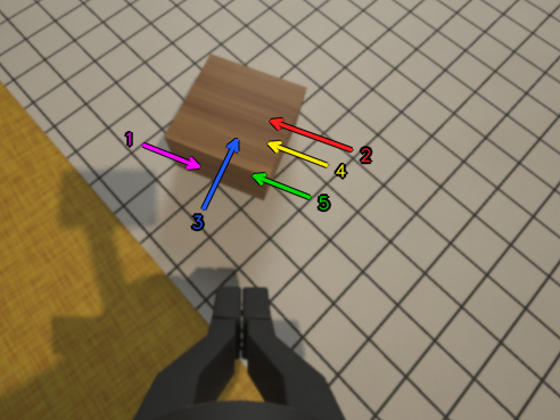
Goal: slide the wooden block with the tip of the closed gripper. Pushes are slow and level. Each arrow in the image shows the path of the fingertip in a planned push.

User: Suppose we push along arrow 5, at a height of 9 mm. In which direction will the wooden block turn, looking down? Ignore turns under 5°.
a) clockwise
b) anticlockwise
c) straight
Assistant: a

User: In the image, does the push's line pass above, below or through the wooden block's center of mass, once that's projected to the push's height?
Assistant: Below it

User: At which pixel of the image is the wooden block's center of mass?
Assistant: (237, 129)

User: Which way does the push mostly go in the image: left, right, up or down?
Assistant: left

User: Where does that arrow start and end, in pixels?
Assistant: From (309, 197) to (254, 175)
